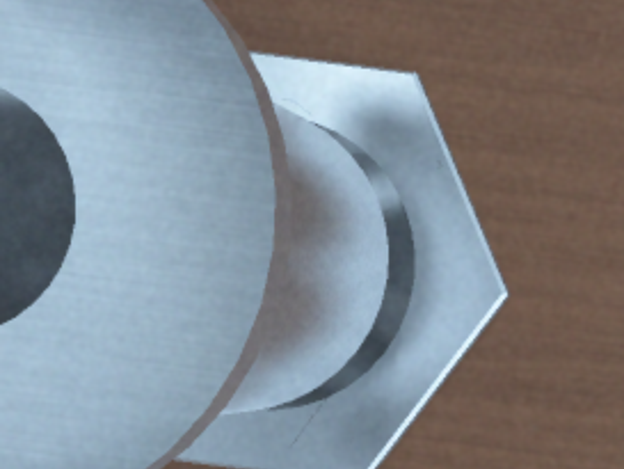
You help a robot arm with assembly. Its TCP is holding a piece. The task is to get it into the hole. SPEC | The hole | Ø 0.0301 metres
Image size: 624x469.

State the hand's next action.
It's lined up and straight, so guide it straight in.
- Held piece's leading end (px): (233, 256)
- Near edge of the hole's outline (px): (412, 287)
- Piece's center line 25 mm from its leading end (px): (21, 220)
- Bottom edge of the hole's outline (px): (242, 407)
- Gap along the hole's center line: 6.4 mm
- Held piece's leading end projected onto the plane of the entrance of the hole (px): (268, 262)
